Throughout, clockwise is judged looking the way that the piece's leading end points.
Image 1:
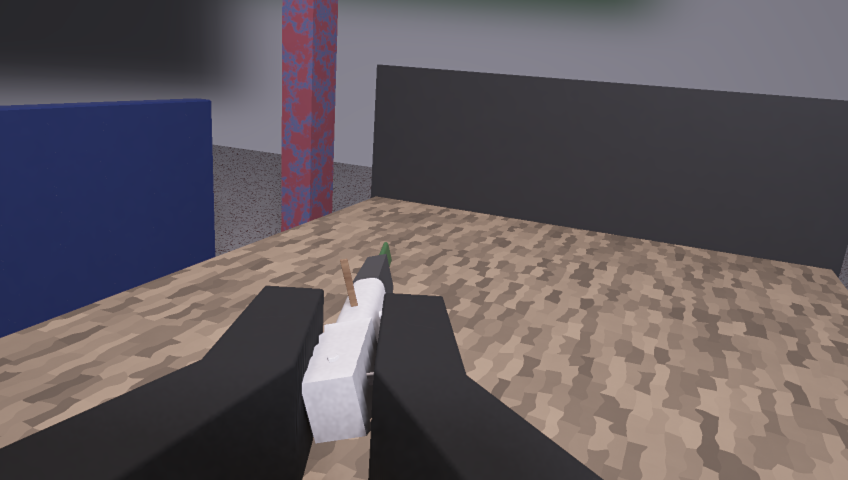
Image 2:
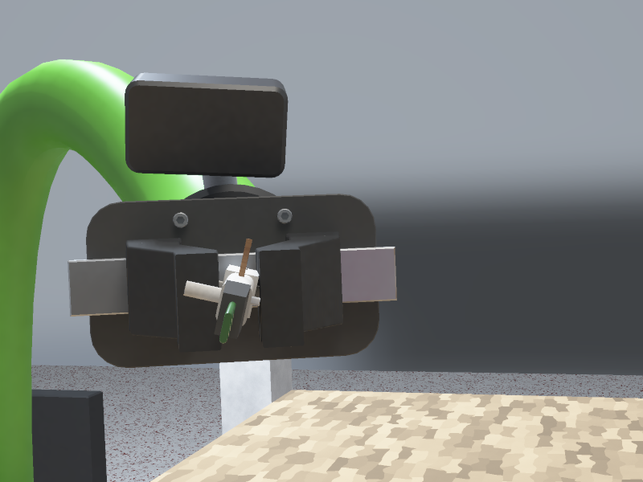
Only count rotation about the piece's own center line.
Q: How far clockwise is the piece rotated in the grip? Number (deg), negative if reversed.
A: -15

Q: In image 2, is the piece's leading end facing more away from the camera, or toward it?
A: toward
